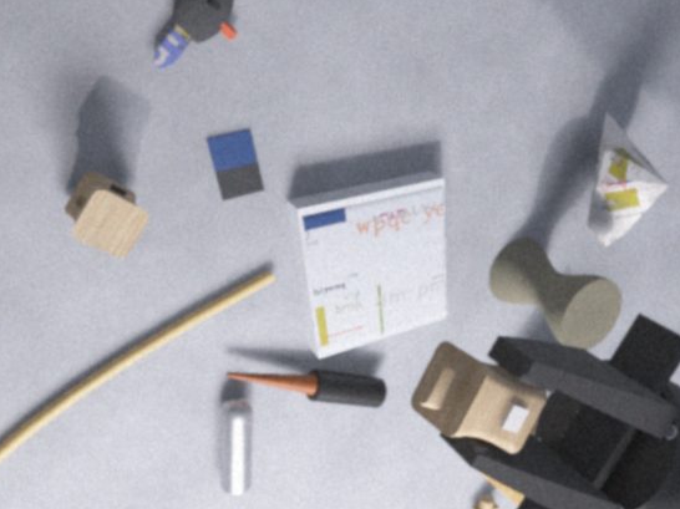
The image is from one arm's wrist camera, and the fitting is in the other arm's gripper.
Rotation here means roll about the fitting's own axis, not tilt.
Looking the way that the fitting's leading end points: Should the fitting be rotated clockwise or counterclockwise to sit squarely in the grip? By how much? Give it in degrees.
counterclockwise, 4°
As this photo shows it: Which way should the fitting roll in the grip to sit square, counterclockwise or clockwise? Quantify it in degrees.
clockwise, 4°
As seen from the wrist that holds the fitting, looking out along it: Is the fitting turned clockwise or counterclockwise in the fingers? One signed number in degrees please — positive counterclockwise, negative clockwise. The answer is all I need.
-4
